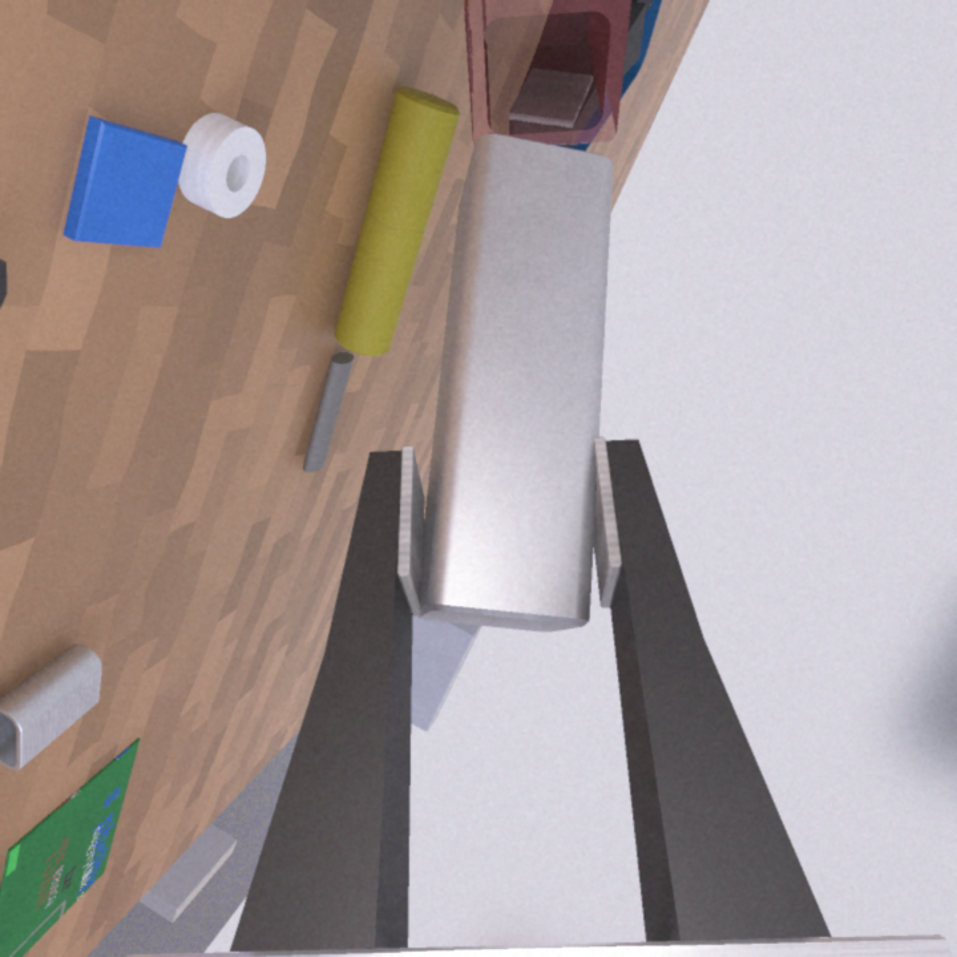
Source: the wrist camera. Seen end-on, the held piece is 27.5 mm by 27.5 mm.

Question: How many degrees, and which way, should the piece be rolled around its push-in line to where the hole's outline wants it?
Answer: 13.7° counterclockwise.
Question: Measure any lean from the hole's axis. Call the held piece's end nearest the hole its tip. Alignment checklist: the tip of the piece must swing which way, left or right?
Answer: left
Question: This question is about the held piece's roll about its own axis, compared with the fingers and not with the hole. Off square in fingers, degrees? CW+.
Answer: +12.6°
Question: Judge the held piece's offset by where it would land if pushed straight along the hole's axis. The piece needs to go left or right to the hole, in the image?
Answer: Right
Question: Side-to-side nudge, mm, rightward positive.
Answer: 5.5 mm
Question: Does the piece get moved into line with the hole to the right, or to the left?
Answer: right
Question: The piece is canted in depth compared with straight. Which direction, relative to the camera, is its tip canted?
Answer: Toward the camera
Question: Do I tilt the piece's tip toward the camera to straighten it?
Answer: No.
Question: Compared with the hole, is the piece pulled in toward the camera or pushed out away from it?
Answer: Pulled in
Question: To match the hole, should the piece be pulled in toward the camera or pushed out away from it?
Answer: Pushed out
